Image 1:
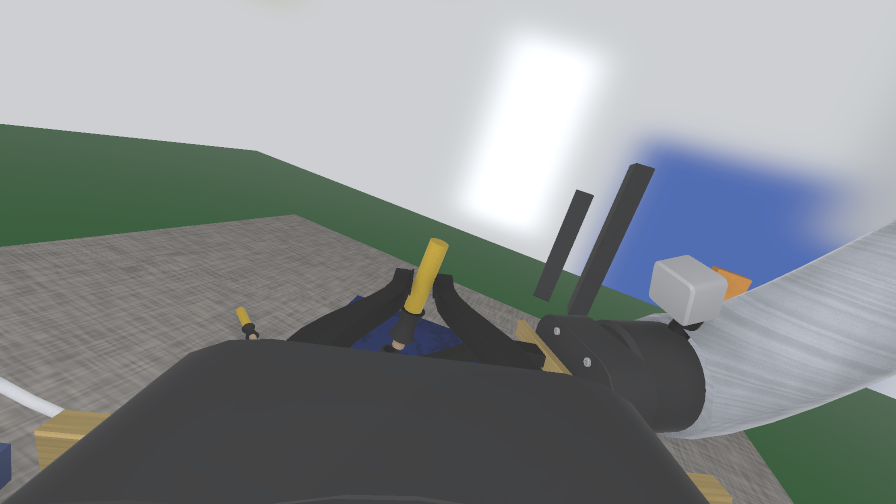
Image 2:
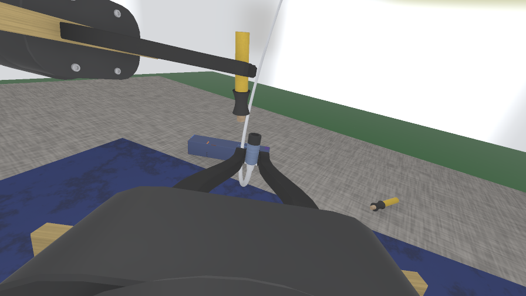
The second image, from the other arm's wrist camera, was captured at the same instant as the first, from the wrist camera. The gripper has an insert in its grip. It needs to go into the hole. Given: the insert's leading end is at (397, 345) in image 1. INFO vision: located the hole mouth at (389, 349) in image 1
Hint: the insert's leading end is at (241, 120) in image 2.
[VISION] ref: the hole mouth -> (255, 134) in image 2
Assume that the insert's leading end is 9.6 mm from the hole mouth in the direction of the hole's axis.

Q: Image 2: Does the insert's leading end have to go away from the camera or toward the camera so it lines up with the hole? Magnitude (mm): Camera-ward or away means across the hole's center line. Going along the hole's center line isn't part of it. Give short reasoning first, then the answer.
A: Image 2: leading end at (241, 120), hole at (255, 134)
Image 1: leading end at (397, 345), hole at (389, 349)
Let g be the gap along the axis, d the offset away from image 2's camera, and s the offset to the right in image 2
s ≈ -11.9 mm
In image 2 it looks 8.7 mm out along the axis: 0.95 g + 0.31 d + 0.01 s = 8.7
In image 1 it looks 3.5 mm across the axis (right is positive): -0.98 d - 0.21 s = 3.5
Solving: g = 9.6 mm, d = -1.0 mm
So: 1.0 mm away

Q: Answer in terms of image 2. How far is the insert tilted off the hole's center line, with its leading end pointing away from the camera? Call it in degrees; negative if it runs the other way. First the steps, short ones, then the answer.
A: If it were straight, the insert would be seen about 75° from end-on
It's seen about 68° from end-on
Its back end leans 75 - 68 = 7° toward the camera, so its leading end points away from the camera
So: 7

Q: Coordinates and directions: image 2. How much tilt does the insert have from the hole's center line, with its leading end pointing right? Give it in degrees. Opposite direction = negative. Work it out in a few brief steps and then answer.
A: Leading end at (241, 120)
50 mm back along its center line: (242, 45)
If it were straight, that would be at (250, 46)
The difference has a component of 7.4 px left
At about 1.59 px/mm, that's 7.4 / 1.59 = 4.7 mm
Its back end leans asin(4.7 / 50) = 5° that way, so its leading end points right
So: 5
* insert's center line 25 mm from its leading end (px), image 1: (415, 303)
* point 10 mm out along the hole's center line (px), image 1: (393, 332)
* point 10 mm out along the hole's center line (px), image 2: (257, 122)
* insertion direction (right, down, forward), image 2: [-0.16, 0.92, 0.36]
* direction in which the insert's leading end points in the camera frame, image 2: [-0.07, 0.87, 0.49]
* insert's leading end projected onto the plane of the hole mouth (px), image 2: (239, 132)
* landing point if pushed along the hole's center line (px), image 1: (394, 362)

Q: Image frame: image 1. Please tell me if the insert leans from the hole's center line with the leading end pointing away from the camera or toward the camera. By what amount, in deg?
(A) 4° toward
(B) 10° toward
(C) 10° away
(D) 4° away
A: D

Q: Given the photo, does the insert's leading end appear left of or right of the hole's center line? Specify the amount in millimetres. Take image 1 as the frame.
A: 3.6 mm right

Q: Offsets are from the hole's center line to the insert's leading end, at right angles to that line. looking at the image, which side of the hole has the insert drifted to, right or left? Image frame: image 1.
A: right

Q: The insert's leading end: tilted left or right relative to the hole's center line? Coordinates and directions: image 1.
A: left
